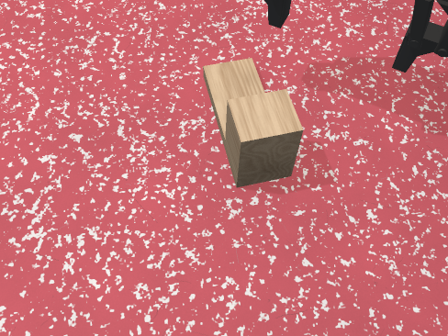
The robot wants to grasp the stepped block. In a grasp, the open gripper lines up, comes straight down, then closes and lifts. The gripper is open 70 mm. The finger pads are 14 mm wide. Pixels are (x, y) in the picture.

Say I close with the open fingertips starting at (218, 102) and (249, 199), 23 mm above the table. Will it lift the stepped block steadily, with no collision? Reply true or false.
true
